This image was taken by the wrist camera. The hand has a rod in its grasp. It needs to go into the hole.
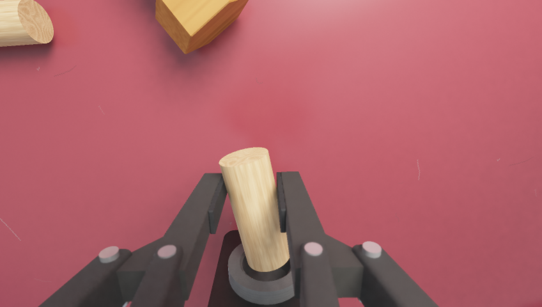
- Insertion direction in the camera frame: [0.02, 0.95, 0.31]
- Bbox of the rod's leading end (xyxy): [247, 240, 290, 271]
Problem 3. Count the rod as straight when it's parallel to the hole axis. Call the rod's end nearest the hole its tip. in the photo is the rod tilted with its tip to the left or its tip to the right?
right
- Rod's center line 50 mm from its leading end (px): x=245, y=165
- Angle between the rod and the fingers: 90.1°
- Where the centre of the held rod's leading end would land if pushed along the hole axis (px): x=268, y=261
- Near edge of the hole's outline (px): x=267, y=279
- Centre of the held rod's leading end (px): x=268, y=254
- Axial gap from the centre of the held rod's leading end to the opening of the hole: 4.1 mm
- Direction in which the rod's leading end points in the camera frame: [0.21, 0.93, 0.30]
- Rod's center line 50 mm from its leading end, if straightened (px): x=267, y=162
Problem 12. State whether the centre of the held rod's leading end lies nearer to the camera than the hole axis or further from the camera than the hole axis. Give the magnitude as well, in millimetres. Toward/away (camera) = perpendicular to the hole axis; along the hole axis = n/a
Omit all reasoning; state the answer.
Nearer, 1.1 mm
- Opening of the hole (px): x=266, y=260
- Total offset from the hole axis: 1.5 mm
